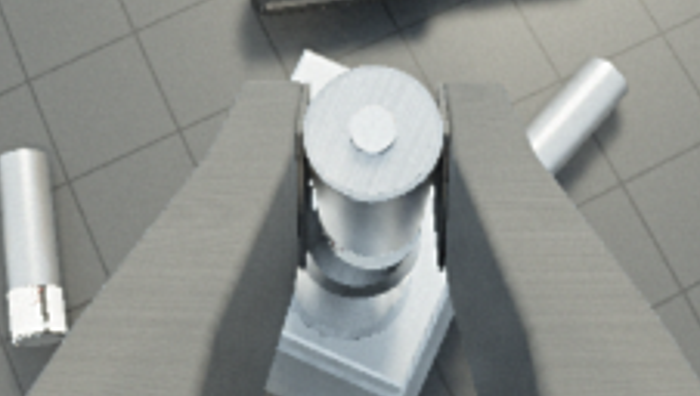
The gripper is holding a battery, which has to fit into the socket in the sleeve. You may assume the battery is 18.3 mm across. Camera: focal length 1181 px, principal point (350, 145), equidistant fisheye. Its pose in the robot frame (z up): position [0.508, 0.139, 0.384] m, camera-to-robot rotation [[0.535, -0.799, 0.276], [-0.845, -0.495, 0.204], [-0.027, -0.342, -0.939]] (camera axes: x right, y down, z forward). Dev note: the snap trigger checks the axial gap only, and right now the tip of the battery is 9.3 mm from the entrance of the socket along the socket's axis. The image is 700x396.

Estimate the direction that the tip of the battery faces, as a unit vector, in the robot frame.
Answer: [0.09, 0.07, -0.99]
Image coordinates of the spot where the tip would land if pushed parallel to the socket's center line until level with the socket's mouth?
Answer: (368, 232)
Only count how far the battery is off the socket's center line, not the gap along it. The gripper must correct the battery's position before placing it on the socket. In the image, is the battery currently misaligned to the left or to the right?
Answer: To the right
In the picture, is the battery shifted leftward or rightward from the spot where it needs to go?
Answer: It's shifted rightward.
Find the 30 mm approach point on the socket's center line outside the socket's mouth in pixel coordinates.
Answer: (367, 193)
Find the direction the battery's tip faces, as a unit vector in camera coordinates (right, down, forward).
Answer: [0.02, 0.24, 0.97]
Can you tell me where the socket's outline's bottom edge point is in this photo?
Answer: (357, 285)
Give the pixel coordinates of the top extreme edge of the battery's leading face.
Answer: (372, 172)
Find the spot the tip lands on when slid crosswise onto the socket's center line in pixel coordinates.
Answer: (360, 223)
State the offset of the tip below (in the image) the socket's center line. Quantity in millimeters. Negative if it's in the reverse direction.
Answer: -0.6
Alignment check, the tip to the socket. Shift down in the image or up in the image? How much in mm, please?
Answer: down, 0.6 mm
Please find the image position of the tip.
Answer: (372, 220)
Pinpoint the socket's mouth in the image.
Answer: (357, 235)
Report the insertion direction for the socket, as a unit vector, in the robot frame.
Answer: [-0.01, 0.08, -1.00]
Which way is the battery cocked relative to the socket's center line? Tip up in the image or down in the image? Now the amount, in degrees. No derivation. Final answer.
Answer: up, 4 deg
